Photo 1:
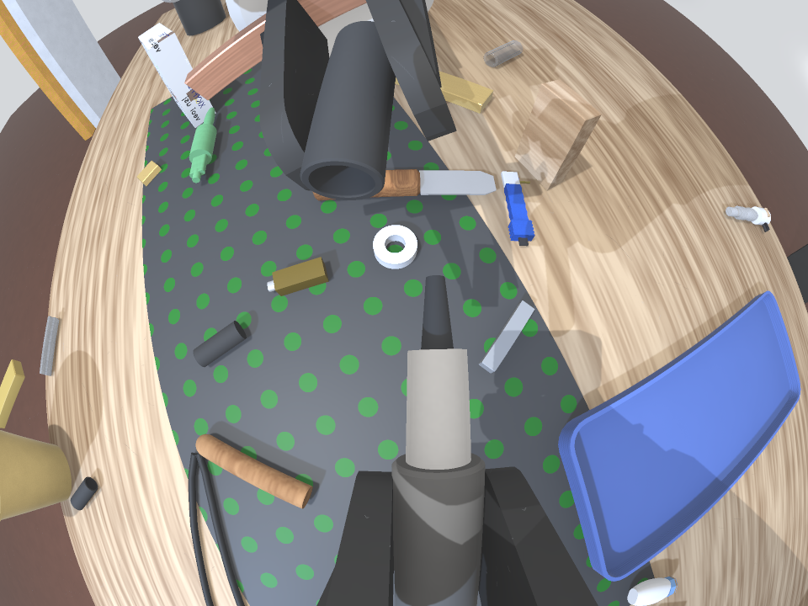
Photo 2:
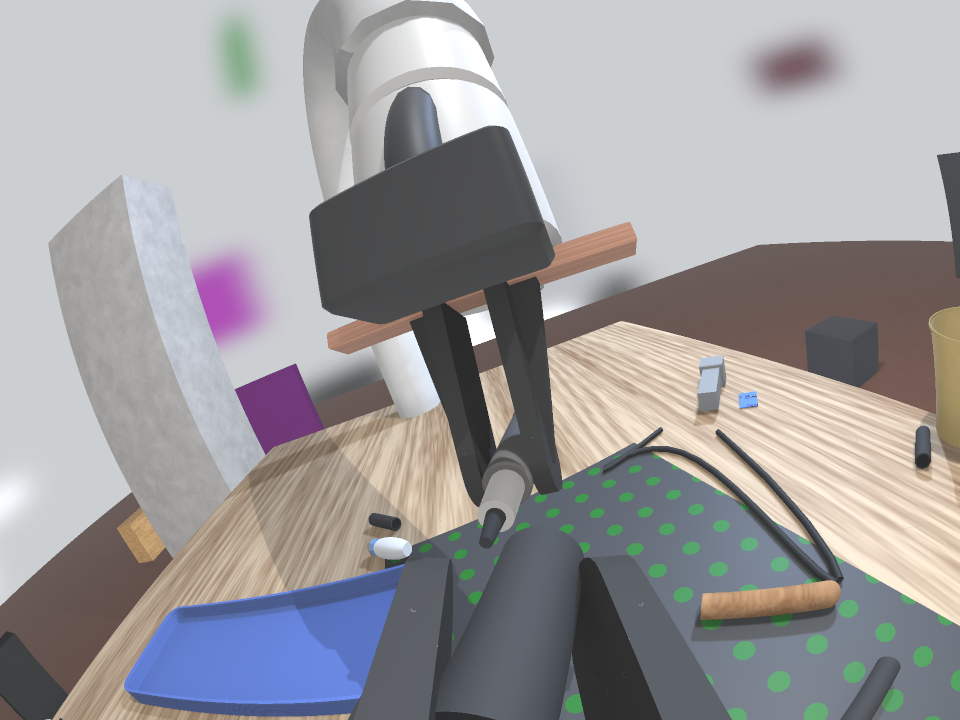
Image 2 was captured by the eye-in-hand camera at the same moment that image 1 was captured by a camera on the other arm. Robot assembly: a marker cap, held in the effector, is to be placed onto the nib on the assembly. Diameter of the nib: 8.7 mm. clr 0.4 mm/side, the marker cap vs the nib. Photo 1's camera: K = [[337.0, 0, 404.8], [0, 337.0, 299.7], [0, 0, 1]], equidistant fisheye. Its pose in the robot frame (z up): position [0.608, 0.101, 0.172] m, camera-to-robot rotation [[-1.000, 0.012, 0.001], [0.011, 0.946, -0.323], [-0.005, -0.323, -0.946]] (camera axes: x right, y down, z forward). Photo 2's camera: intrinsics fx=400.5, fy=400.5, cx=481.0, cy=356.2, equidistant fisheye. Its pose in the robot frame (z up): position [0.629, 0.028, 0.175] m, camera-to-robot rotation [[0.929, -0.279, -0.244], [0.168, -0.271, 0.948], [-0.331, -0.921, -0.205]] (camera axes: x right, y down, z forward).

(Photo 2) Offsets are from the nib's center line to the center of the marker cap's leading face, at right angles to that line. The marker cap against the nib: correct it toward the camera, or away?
away
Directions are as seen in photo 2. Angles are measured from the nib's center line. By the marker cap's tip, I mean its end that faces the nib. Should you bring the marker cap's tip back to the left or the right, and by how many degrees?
The left, 4°
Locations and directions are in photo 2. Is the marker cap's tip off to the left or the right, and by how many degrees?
The right, 4°
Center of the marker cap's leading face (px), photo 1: (341, 182)
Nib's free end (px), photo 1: (435, 277)
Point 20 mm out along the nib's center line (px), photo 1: (429, 154)
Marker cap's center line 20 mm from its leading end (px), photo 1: (359, 83)
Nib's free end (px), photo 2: (485, 542)
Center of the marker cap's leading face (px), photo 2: (543, 559)
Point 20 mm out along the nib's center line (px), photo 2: (457, 616)
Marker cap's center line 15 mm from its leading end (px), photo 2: (521, 631)
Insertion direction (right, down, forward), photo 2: [0.21, -0.14, 0.97]
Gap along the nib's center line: 13.0 mm
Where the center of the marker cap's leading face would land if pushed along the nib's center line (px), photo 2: (548, 514)
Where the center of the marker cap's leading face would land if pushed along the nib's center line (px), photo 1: (336, 272)
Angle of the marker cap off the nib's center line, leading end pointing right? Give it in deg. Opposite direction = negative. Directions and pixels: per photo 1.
-4
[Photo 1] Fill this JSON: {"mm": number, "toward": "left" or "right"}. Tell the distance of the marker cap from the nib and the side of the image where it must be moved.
{"mm": 12.9, "toward": "right"}
